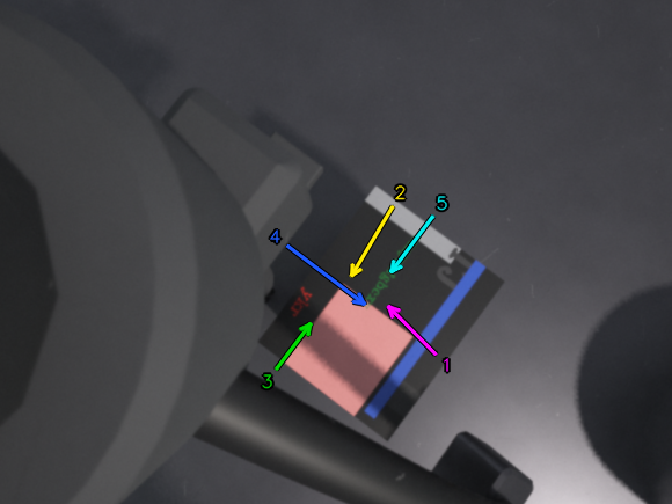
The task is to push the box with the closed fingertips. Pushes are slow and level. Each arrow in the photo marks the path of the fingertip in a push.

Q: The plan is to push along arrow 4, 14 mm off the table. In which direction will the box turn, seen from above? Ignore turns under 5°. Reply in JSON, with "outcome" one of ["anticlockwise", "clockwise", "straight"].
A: {"outcome": "straight"}
